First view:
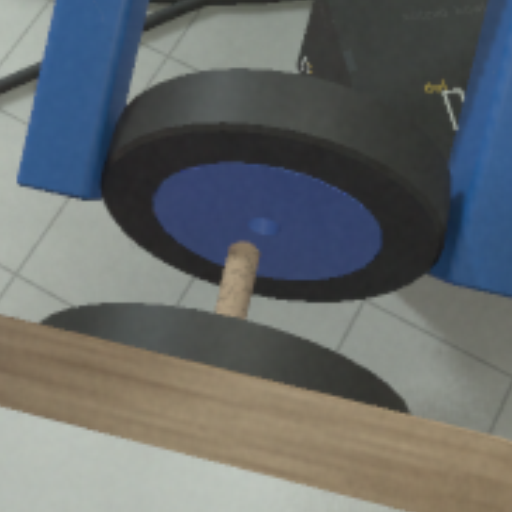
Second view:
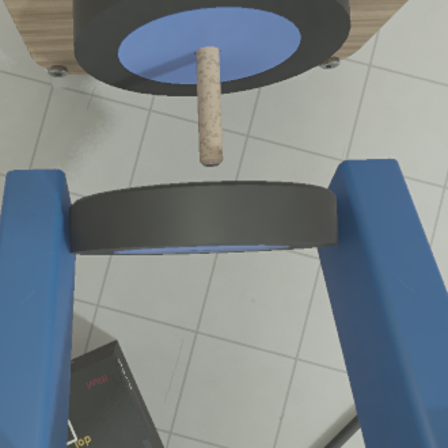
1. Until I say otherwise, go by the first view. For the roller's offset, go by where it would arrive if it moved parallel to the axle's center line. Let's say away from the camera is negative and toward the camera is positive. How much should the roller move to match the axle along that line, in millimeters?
+5 mm
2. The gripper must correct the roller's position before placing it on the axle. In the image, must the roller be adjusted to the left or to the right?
To the left
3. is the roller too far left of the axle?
no
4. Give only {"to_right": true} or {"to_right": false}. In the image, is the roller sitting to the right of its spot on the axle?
{"to_right": true}
